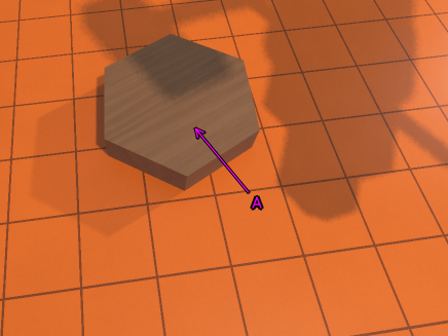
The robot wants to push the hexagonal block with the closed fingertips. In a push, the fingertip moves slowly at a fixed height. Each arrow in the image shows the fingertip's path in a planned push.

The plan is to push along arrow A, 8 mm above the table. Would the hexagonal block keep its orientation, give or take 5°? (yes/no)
yes
